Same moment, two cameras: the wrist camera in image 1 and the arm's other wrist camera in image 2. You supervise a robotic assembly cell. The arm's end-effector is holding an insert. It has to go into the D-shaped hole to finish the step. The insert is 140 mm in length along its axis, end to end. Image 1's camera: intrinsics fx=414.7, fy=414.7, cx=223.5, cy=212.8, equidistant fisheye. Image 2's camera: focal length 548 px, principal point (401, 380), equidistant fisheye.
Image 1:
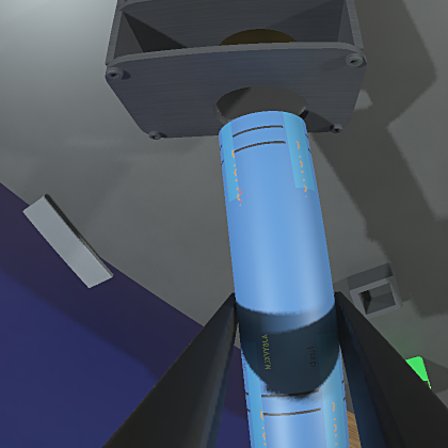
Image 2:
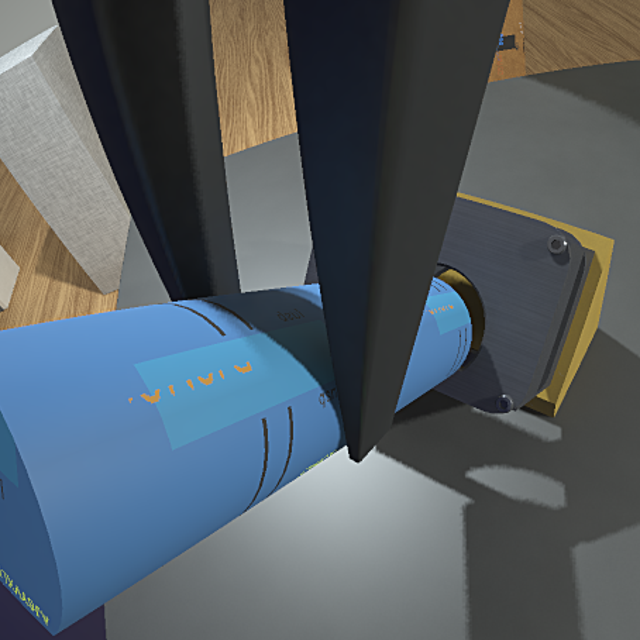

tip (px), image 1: (262, 132)
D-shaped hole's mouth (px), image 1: (261, 111)
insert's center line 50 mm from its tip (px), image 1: (279, 255)
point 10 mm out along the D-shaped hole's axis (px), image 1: (261, 133)
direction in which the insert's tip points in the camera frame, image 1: [-0.10, -0.96, 0.27]
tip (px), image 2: (417, 330)
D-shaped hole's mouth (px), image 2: (431, 321)
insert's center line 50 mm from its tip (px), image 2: (342, 357)
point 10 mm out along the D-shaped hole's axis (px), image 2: (417, 323)
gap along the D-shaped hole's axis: 8.8 mm
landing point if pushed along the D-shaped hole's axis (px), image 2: (429, 327)
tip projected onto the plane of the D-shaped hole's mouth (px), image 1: (261, 113)
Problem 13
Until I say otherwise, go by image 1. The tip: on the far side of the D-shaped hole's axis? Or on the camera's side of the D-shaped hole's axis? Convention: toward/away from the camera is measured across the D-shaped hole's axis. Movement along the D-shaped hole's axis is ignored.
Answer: far side
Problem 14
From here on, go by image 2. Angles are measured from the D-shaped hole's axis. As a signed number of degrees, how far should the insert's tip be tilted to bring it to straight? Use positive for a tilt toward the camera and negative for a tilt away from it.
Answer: +5.9°
